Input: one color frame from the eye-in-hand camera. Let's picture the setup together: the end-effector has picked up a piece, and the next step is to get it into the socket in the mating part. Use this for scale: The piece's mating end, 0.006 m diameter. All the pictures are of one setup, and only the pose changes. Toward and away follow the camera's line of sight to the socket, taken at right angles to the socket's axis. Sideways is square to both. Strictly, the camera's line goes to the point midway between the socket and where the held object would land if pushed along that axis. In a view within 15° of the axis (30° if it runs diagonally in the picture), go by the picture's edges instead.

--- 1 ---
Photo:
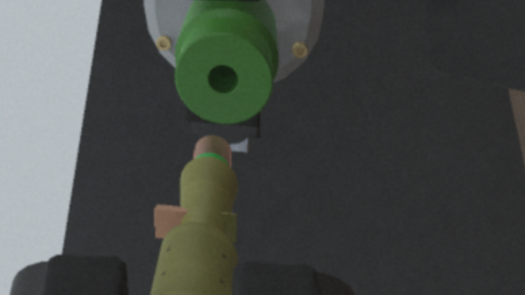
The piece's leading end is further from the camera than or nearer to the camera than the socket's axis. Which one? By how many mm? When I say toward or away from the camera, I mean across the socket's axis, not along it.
0 mm
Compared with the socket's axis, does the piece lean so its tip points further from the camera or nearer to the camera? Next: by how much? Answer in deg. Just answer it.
0°
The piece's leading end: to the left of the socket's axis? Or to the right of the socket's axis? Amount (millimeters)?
0 mm
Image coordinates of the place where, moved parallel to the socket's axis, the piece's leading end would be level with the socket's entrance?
(223, 79)

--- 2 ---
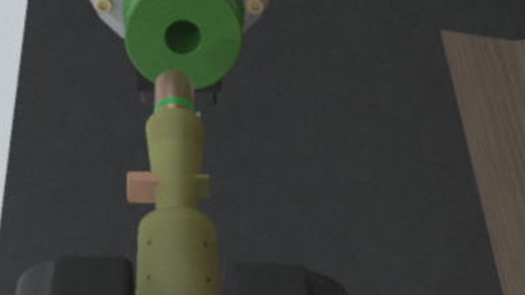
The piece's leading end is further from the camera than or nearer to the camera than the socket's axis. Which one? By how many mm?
further, 4 mm
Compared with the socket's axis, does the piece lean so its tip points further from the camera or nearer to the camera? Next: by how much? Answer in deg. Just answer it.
nearer, 17°
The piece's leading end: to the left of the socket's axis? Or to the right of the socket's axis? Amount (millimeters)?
left, 1 mm
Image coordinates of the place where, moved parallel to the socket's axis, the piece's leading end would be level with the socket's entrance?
(174, 58)

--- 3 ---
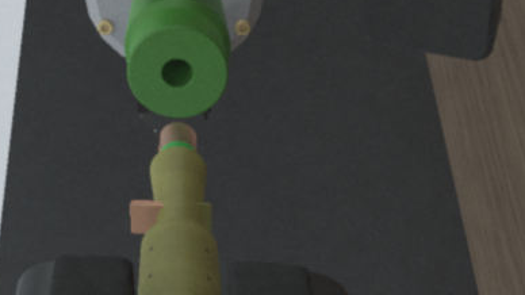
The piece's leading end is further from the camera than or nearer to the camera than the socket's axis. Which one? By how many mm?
0 mm
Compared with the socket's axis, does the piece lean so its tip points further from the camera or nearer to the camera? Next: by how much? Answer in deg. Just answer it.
0°
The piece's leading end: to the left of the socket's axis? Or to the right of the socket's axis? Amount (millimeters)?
0 mm
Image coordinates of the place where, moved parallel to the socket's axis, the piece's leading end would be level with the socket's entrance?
(177, 73)

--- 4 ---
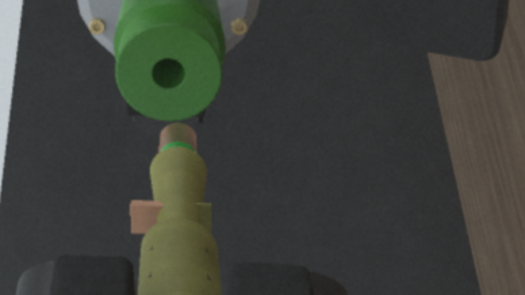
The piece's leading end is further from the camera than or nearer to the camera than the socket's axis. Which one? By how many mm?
further, 3 mm
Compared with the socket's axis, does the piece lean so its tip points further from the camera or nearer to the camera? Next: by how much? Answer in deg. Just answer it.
0°
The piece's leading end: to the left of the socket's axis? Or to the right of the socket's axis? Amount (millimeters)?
right, 2 mm
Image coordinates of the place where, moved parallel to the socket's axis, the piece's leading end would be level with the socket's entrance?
(177, 89)

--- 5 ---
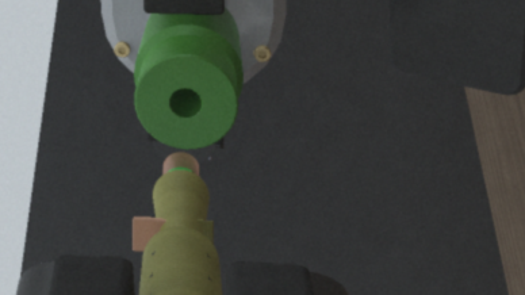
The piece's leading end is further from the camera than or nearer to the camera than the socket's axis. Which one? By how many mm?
further, 2 mm
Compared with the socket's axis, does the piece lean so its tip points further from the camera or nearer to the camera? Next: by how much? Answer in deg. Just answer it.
further, 7°
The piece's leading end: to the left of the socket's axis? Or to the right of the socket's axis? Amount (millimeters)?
0 mm
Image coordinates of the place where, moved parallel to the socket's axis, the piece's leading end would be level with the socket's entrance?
(185, 110)

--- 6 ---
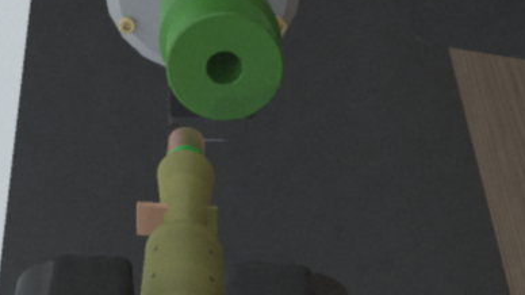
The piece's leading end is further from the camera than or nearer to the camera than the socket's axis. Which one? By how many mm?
further, 9 mm
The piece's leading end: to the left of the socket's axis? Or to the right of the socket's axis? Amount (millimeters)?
left, 8 mm
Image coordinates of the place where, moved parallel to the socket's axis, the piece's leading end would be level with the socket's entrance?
(185, 116)

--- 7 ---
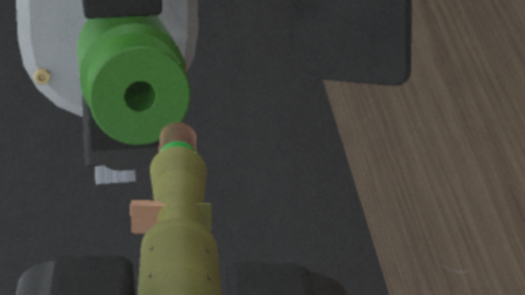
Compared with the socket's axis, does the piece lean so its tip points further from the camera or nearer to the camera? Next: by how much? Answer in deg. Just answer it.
nearer, 4°
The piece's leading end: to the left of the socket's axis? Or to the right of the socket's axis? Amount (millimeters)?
right, 4 mm
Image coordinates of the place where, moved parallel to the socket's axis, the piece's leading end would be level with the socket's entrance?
(158, 91)

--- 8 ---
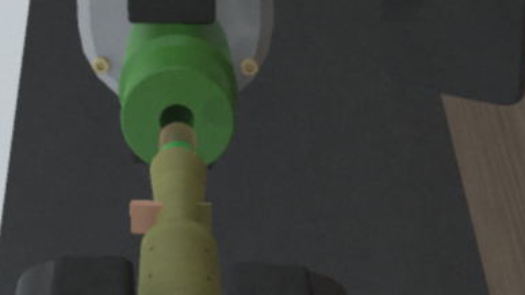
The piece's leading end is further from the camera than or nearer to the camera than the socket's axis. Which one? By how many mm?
nearer, 1 mm
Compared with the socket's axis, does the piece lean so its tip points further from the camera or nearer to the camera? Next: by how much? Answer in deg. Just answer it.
nearer, 3°
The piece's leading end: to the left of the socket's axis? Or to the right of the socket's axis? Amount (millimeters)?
0 mm
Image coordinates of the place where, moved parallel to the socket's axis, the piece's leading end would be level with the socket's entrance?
(178, 115)
